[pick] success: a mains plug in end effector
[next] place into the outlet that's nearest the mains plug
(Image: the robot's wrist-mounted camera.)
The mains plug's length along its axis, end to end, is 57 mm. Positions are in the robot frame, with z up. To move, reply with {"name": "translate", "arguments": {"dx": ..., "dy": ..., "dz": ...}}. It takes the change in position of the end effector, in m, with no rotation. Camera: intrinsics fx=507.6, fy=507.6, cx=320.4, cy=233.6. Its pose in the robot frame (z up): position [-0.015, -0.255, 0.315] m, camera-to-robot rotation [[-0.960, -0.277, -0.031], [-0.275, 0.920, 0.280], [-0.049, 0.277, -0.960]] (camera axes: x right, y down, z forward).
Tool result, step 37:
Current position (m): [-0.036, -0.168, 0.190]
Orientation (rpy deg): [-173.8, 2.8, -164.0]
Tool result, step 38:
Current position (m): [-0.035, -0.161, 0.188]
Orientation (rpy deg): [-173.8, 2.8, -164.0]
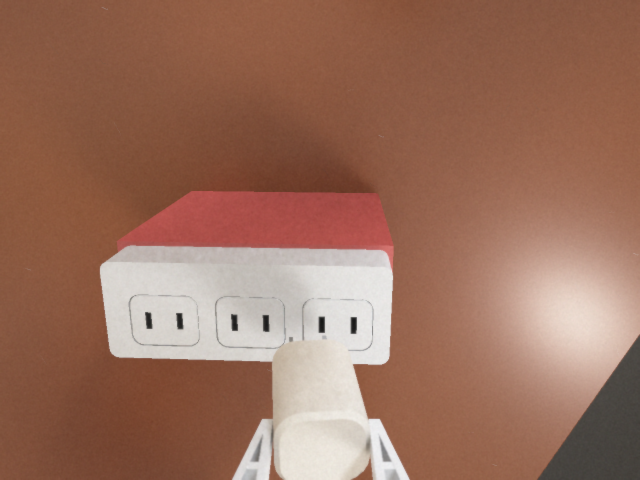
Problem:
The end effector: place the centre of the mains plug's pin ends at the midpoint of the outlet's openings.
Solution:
{"name": "translate", "arguments": {"dx": -0.010, "dy": -0.006, "dz": -0.009}}
